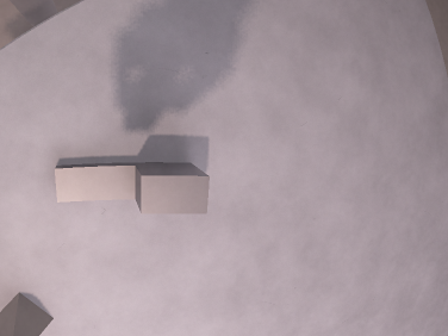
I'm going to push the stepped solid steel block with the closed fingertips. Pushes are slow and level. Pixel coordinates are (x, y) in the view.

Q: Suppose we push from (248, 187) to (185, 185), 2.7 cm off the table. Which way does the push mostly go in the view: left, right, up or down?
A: left

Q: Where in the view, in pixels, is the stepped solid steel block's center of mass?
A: (149, 184)

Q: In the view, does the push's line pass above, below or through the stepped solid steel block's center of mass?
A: Through it

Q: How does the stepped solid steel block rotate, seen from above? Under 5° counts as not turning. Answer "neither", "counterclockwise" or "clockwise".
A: neither
